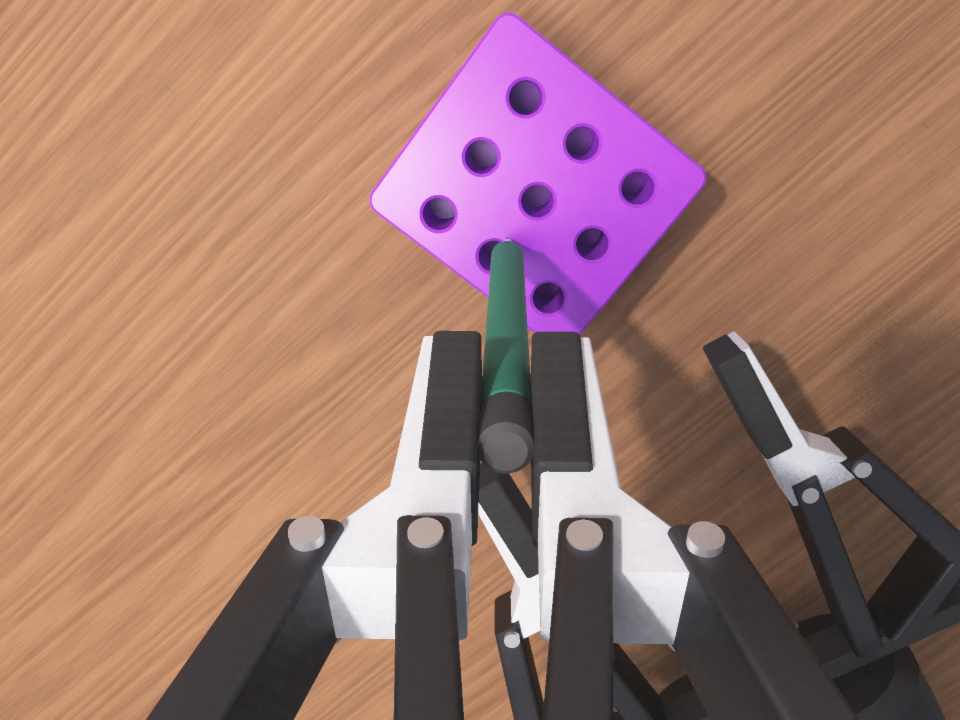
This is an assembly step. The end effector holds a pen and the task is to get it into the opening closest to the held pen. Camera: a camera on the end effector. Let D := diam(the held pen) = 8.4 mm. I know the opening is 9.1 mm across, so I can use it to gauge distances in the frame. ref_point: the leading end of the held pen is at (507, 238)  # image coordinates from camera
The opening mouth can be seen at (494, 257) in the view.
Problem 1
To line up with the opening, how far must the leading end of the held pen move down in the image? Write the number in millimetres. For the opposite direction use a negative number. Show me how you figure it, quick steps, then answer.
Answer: Leading end at (507, 238), opening at (494, 257)
Gap along the axis ≈ 0.2 mm
Pushed straight in, it lands at (507, 238)
Its miss has a component of 18.7 px up in the image
Scale that way ≈ 3.52 px/mm
Offset = 18.7 / 3.52 = 5.3 mm
Answer: 5.3
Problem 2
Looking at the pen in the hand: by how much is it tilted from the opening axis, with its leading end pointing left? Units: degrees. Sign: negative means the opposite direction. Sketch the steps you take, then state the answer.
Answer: Leading end at (507, 238)
50 mm back along its center line: (507, 290)
If it were straight, that would be at (505, 272)
The difference has a component of 1.7 px right
At about 4.39 px/mm, that's 1.7 / 4.39 = 0.4 mm
Its tail end leans asin(0.4 / 50) = 0° that way
Answer: 0
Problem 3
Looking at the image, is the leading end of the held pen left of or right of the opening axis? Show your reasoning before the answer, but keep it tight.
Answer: Leading end at (507, 238), opening at (494, 257)
Gap along the axis ≈ 0.2 mm
Pushed straight in, it lands at (507, 238)
Its miss has a component of 13.2 px right
Scale that way ≈ 3.54 px/mm
Offset = 13.2 / 3.54 = 3.7 mm
Answer: right
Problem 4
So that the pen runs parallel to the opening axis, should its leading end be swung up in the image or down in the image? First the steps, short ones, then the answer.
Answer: Leading end at (507, 238)
50 mm back along its center line: (507, 290)
If it were straight, that would be at (505, 272)
The difference has a component of 17.8 px down in the image
At about 4.32 px/mm, that's 17.8 / 4.32 = 4.1 mm
Its tail end leans asin(4.1 / 50) = 5° that way, so its leading end points up in the image
Answer: down
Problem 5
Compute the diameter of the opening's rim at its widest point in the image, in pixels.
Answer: 32 px
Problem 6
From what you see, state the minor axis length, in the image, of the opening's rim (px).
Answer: 32 px
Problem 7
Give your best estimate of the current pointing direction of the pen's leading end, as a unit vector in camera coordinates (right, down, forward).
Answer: [0.03, -0.36, 0.93]
